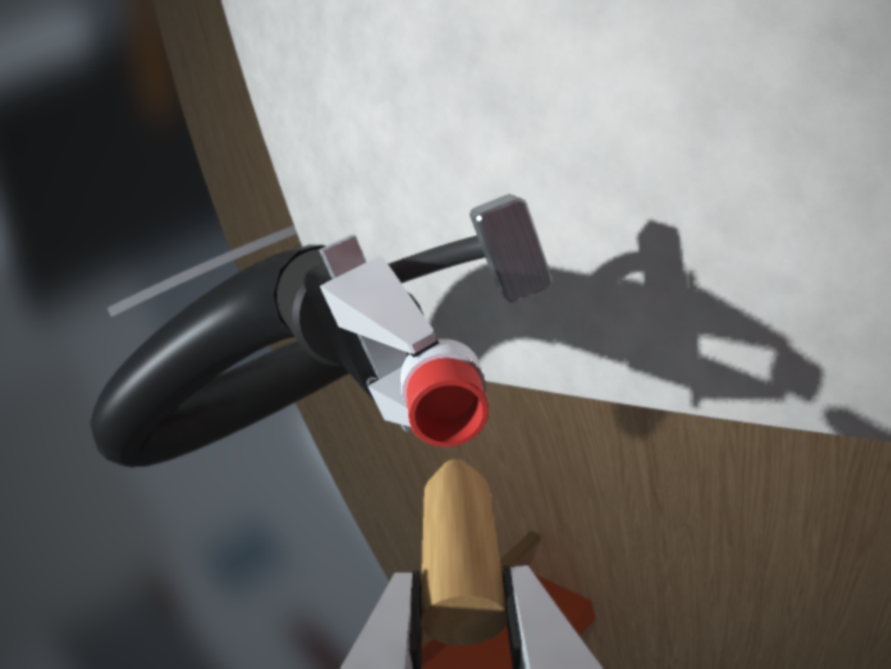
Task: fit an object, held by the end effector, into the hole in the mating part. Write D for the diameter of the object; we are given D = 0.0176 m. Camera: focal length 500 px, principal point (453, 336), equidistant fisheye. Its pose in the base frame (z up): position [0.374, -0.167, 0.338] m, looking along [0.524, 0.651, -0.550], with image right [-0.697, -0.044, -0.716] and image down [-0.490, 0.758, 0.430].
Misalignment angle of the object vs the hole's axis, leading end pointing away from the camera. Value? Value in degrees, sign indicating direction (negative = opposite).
4
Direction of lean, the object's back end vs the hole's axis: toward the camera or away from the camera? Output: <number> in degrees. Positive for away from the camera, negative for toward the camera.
-4
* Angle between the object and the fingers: 0°
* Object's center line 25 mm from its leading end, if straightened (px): (467, 533)
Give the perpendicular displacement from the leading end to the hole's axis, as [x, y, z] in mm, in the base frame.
[3.4, -11.8, -1.4]
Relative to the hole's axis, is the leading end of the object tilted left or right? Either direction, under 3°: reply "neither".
Right
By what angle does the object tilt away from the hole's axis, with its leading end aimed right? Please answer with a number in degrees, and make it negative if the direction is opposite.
4
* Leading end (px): (455, 470)
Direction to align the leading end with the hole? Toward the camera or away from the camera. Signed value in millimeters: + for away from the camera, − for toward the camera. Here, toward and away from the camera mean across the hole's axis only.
-12.3
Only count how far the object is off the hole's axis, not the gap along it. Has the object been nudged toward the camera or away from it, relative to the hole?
Away from it
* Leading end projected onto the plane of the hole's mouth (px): (451, 448)
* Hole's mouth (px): (448, 414)
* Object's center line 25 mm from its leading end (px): (459, 530)
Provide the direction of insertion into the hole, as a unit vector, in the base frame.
[0.75, 0.29, -0.59]
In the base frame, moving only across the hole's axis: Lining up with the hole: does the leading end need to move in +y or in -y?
-y
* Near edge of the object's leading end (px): (453, 459)
